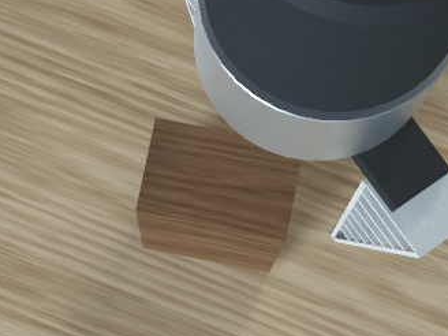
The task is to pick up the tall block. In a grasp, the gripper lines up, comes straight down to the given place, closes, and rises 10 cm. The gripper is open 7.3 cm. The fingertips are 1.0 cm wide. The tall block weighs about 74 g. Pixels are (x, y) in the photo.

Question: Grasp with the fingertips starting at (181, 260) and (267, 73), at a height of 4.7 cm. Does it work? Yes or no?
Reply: Yes
